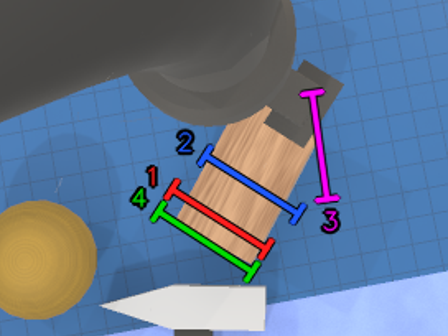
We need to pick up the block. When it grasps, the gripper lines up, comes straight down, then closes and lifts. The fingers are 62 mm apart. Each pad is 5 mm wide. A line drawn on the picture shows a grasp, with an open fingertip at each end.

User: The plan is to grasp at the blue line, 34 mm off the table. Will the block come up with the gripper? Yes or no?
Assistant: Yes
